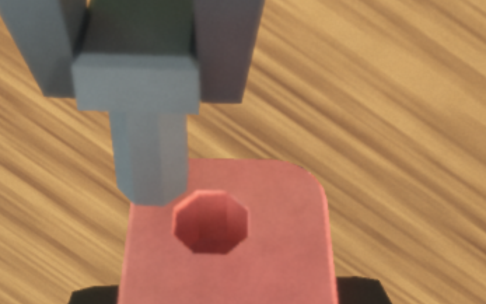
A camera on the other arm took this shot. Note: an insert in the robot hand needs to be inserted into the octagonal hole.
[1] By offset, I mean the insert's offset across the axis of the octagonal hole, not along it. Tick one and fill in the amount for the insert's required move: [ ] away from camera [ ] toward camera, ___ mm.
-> Toward camera, 2.7 mm
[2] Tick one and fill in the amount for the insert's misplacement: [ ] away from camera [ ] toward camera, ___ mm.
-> Away from camera, 2.7 mm
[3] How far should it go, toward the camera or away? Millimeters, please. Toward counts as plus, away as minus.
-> +2.7 mm
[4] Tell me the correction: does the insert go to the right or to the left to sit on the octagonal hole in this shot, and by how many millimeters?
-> To the right, 7.3 millimeters
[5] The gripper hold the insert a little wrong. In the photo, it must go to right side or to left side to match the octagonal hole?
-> Right side
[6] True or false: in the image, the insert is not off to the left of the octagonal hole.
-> False
